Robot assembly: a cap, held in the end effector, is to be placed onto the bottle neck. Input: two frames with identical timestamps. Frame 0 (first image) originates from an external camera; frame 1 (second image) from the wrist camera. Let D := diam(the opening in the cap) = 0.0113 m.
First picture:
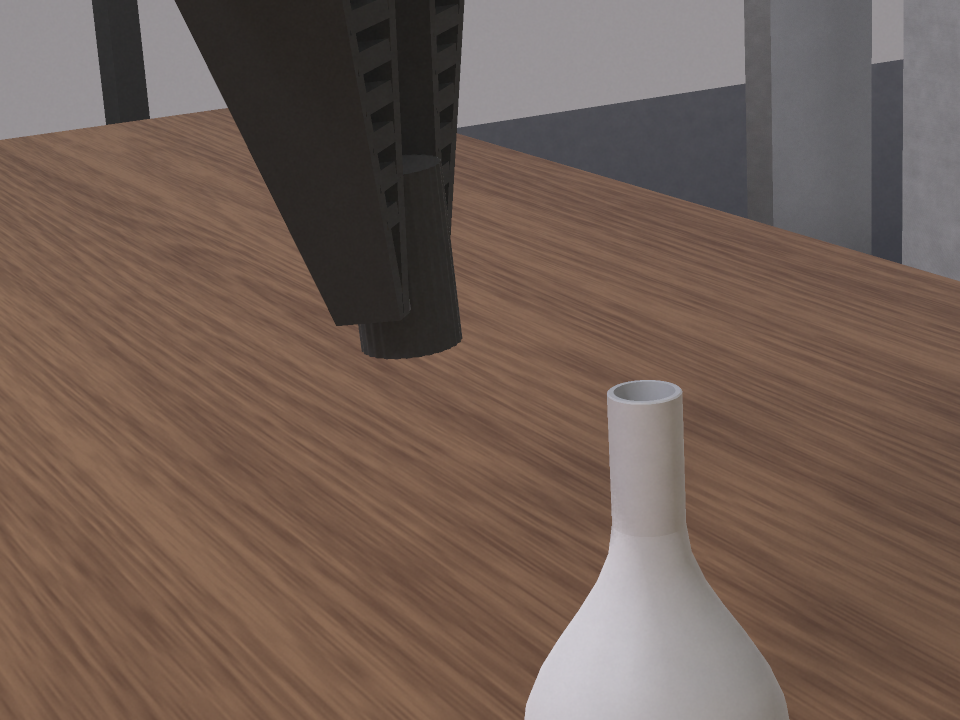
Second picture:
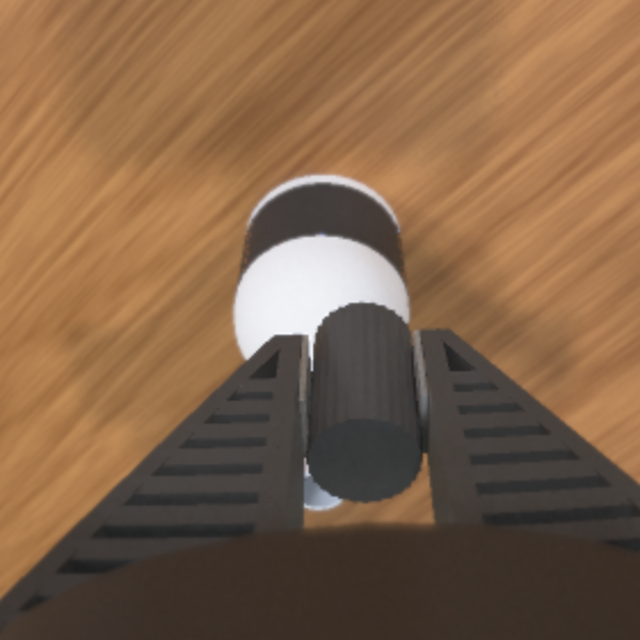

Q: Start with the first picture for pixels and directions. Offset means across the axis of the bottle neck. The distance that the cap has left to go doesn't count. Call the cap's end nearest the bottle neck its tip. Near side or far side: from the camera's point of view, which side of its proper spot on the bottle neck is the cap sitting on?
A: Far side

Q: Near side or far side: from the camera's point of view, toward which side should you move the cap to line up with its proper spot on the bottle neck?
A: Near side
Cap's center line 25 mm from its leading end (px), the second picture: (364, 452)
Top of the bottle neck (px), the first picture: (644, 391)
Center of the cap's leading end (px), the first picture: (411, 343)
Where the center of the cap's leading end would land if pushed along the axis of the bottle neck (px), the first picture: (413, 365)

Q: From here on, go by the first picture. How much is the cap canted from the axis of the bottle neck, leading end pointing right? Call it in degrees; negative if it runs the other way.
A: 3

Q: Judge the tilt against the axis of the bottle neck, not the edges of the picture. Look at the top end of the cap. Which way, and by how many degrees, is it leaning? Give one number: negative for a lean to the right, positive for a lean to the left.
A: +3°
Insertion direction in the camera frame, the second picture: [-0.02, -0.61, 0.79]
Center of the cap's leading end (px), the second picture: (363, 343)
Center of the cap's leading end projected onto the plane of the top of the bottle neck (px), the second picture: (362, 329)
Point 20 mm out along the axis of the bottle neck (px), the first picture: (639, 252)
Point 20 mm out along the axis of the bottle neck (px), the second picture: (316, 578)
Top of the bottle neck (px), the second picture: (318, 491)
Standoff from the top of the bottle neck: 3 mm

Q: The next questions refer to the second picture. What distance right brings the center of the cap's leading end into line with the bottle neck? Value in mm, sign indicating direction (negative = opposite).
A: -8
